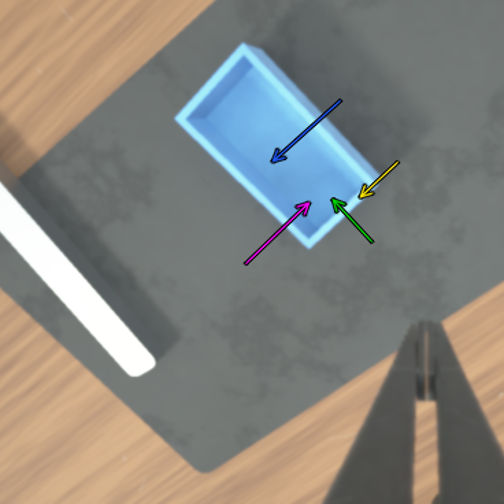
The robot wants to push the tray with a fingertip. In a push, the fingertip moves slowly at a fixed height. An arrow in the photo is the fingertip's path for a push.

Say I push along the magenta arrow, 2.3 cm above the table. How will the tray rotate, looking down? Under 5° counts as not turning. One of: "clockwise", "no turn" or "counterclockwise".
counterclockwise
